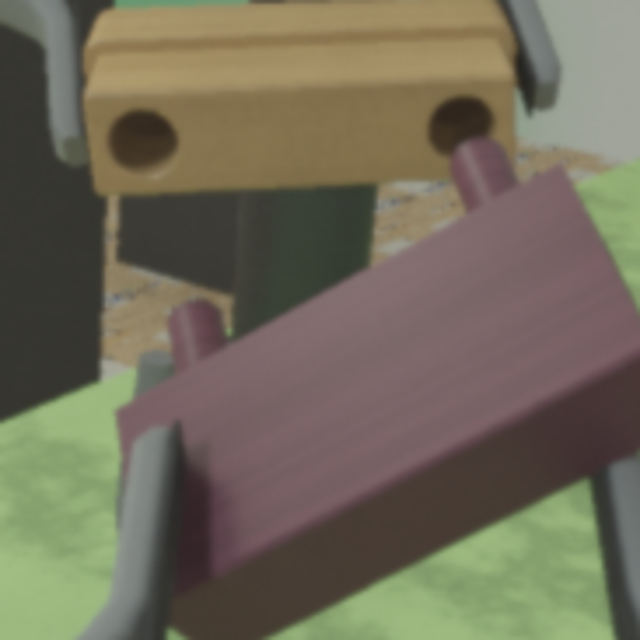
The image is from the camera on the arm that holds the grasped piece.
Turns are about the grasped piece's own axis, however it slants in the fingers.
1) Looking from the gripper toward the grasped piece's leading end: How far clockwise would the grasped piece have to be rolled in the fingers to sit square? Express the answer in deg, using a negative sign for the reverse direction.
27
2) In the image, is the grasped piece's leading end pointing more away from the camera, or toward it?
Away
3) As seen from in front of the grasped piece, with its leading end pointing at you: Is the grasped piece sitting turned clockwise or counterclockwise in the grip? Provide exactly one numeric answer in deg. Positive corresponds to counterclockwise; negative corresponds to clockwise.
-27
